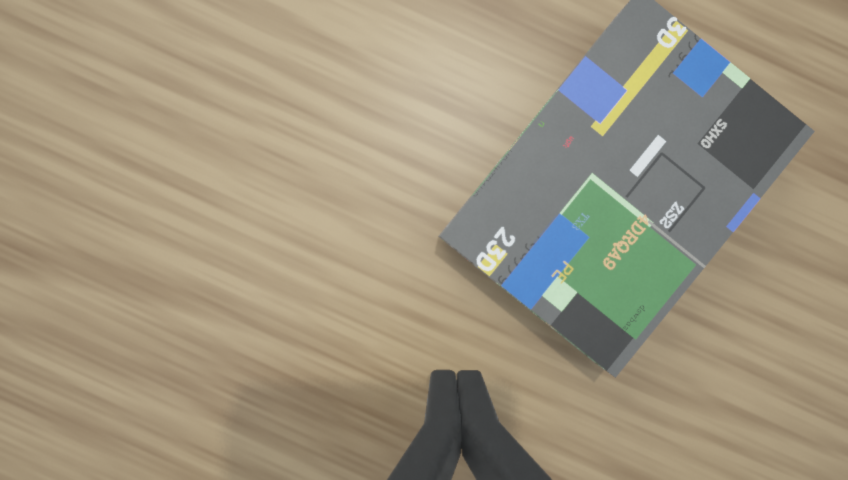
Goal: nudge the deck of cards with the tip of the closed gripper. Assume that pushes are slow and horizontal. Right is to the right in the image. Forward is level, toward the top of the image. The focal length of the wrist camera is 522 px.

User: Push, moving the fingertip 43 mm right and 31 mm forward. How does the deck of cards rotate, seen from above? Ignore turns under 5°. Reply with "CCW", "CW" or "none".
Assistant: CCW

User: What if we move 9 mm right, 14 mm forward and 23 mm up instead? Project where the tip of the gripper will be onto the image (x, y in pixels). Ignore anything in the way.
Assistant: [500, 356]

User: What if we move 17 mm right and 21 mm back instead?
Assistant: [514, 461]

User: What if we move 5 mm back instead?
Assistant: [455, 406]
